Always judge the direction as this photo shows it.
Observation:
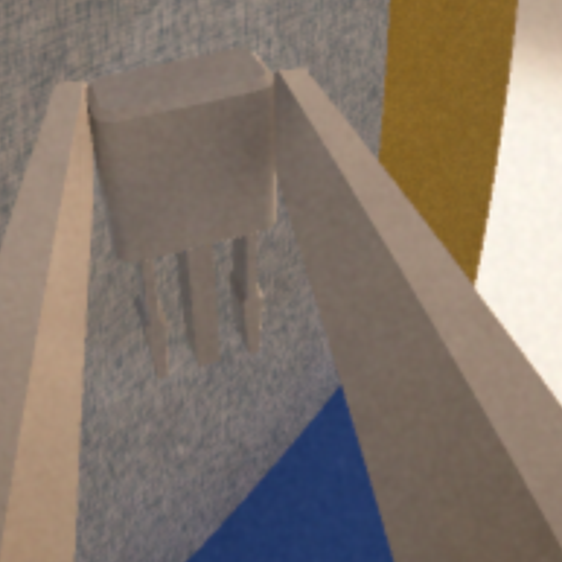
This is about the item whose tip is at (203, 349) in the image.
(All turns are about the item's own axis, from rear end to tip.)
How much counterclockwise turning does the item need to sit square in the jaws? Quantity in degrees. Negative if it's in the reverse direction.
-12
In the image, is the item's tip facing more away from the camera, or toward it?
Away
